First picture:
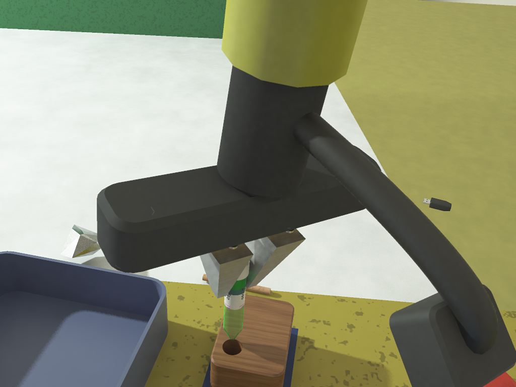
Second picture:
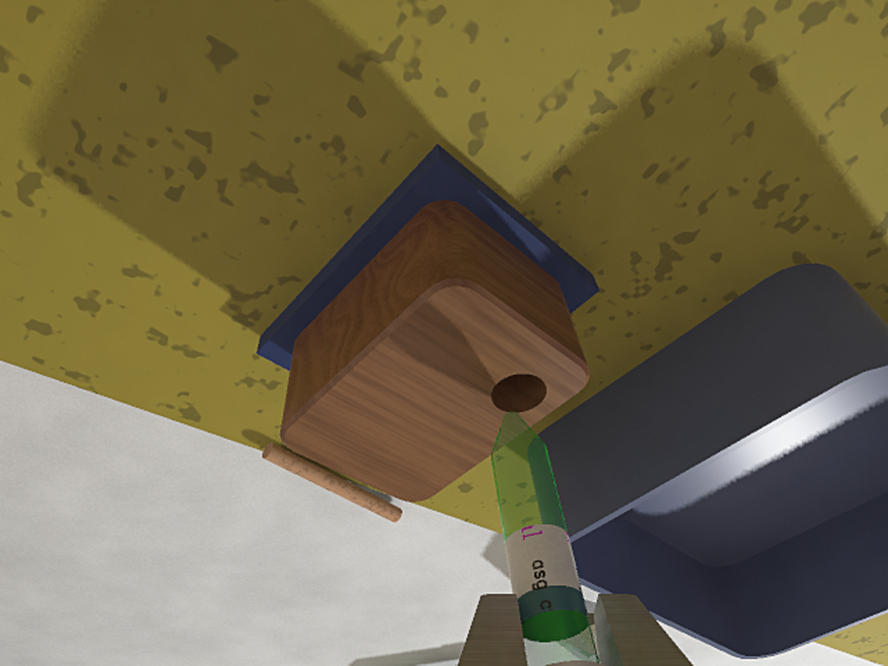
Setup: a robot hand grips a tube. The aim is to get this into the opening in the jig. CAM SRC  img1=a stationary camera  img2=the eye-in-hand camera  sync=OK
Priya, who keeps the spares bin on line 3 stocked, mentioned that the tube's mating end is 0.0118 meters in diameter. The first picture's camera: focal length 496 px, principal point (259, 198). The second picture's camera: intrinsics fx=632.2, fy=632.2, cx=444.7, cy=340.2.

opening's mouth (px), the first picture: (232, 346)
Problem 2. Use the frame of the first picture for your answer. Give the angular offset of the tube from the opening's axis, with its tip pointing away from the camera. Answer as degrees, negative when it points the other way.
0
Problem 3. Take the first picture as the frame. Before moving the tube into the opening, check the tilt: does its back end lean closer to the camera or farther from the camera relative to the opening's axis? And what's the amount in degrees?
0°
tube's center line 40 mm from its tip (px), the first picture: (235, 291)
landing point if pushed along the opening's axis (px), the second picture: (509, 405)
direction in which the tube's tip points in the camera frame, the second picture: [-0.07, -0.66, 0.75]
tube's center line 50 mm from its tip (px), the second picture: (557, 645)
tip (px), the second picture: (511, 415)
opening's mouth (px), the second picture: (518, 393)
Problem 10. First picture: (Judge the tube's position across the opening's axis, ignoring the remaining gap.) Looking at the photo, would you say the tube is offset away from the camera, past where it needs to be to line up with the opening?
Yes
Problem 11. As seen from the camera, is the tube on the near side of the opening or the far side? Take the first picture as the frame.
far
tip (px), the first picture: (232, 338)
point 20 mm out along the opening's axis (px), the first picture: (233, 324)
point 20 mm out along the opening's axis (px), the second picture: (535, 466)
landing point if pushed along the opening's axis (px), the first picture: (232, 341)
